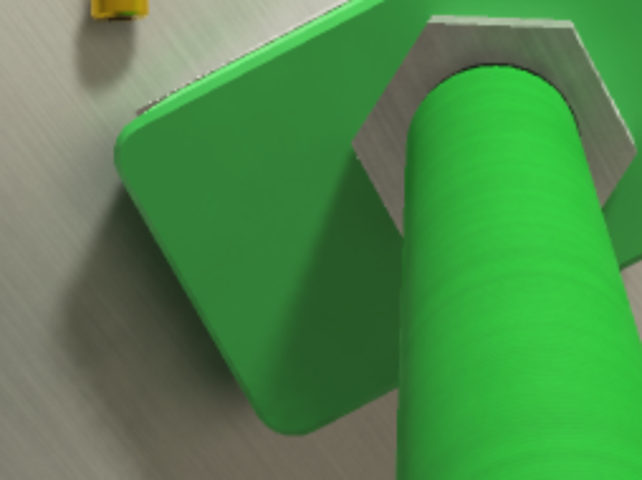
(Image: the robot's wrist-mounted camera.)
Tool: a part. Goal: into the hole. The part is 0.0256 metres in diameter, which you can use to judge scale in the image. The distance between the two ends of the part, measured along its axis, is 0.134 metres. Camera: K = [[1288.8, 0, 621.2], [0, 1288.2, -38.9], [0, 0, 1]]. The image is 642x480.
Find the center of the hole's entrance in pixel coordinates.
x=495, y=148
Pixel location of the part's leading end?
x=492, y=147
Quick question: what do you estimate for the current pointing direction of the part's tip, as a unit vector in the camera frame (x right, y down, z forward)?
[-0.15, -0.26, 0.95]
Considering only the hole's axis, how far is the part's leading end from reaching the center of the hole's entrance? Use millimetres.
Unclear when looking along the axis: probably 0 to 16 mm. A side view would help.
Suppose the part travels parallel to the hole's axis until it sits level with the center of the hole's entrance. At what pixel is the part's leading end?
x=493, y=141
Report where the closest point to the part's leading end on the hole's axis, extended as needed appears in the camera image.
x=493, y=154
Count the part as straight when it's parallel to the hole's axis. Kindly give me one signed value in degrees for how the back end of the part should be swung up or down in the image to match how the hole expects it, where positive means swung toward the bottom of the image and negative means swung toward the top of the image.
-10°
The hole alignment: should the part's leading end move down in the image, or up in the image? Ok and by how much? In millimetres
1.1 mm down
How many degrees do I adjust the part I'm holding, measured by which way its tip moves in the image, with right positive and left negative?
5°
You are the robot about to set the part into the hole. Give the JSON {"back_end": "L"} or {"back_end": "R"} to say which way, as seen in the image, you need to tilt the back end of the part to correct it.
{"back_end": "L"}
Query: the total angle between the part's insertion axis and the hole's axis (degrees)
11
